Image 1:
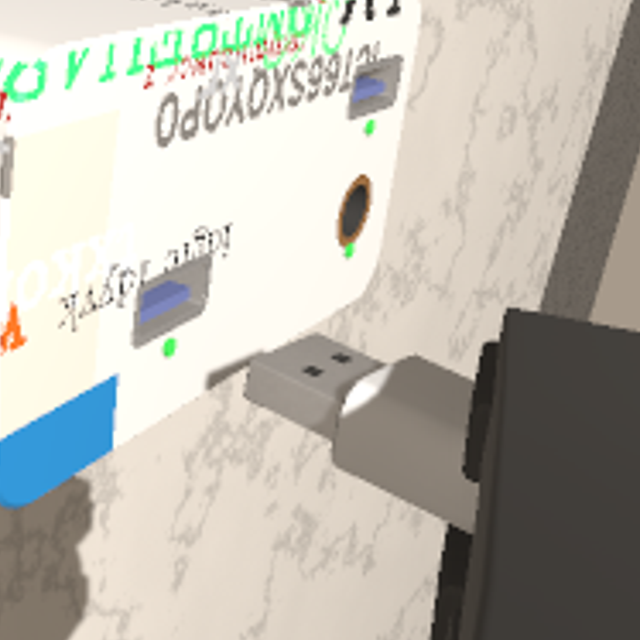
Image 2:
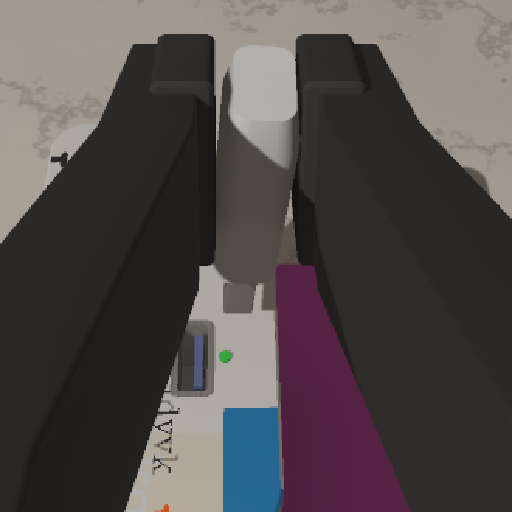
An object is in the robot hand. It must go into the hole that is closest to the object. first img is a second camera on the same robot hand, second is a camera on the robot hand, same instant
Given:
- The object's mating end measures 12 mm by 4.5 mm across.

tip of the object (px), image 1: (279, 363)
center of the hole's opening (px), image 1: (172, 299)
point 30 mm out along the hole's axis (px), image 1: (446, 385)
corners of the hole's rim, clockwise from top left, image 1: (142, 292), (206, 262), (201, 305), (137, 338)
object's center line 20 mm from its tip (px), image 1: (439, 439)
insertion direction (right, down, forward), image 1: [-0.94, -0.31, 0.17]
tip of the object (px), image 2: (237, 280)
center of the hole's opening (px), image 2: (192, 357)
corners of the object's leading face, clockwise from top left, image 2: (223, 248), (251, 249), (252, 314), (223, 314)
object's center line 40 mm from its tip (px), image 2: (258, 130)
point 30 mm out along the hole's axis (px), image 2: (187, 238)
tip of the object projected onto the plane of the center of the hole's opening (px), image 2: (237, 312)
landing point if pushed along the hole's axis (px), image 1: (209, 341)
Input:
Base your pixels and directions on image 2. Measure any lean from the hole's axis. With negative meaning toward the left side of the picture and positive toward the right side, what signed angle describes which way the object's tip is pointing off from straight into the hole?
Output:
-3°
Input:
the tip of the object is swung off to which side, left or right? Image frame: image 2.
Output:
left
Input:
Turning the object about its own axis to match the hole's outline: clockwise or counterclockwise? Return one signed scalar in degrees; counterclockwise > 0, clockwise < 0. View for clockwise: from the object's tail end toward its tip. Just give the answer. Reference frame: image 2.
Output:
0
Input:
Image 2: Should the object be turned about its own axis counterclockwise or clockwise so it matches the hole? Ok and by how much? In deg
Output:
0 degrees
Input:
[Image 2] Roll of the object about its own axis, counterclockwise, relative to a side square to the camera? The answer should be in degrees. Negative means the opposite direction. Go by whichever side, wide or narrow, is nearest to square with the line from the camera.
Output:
7
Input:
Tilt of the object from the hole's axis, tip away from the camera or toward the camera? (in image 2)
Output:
away
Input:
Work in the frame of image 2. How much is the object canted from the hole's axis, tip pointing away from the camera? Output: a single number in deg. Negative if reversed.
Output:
8
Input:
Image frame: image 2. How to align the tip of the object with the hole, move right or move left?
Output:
left
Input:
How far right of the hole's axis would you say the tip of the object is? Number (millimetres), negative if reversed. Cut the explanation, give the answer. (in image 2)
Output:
7
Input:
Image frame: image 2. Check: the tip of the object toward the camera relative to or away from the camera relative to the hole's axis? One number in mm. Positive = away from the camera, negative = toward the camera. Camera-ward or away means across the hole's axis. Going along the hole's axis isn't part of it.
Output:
9
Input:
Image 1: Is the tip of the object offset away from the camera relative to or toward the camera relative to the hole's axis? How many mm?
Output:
away, 11 mm
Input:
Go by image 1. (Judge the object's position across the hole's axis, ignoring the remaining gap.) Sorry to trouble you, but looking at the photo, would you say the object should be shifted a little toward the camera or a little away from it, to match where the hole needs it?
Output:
toward
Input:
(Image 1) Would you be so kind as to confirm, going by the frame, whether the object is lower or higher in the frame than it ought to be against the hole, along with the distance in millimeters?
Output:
Lower, 3 mm
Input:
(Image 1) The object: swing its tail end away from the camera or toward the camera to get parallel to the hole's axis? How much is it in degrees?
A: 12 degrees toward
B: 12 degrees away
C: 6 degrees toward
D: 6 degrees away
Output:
D
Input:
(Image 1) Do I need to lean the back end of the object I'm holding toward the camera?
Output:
No.
